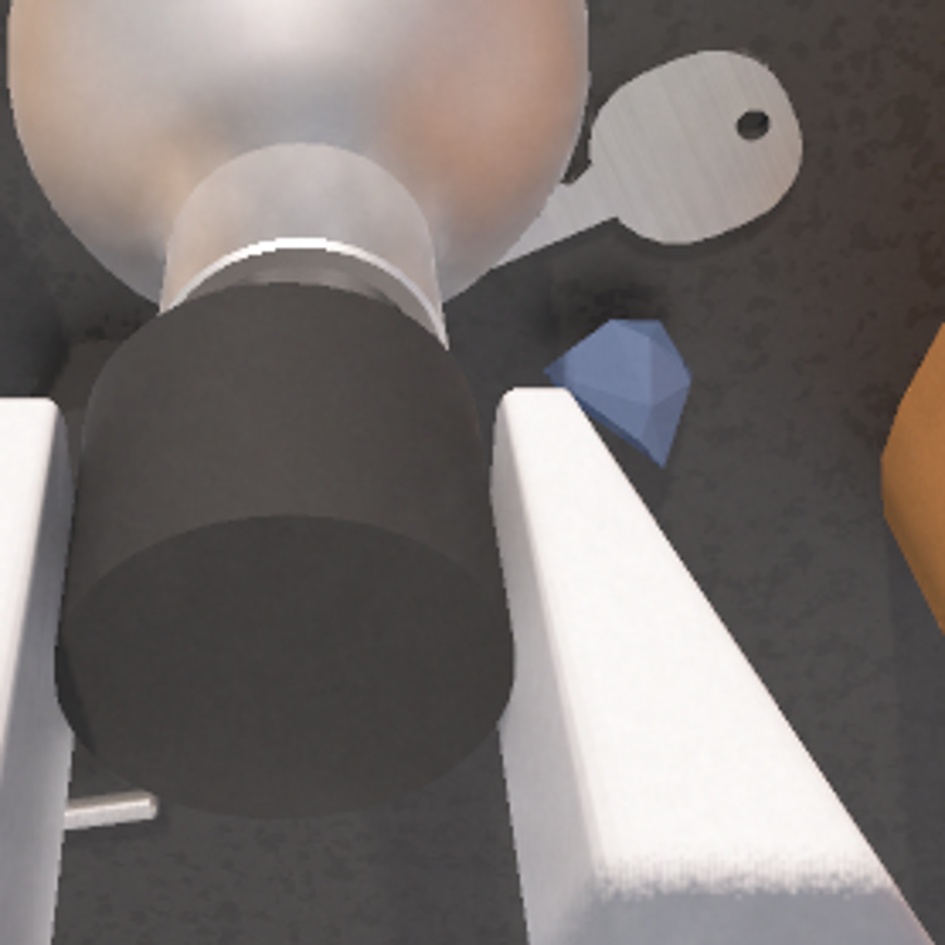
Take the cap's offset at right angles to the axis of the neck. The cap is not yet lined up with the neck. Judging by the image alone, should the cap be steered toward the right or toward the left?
Toward the right
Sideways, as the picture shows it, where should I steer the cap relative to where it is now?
Further right
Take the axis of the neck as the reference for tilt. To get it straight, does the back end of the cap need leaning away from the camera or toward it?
Toward the camera
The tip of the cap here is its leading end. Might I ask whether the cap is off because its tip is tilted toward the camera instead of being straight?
Yes
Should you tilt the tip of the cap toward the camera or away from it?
away
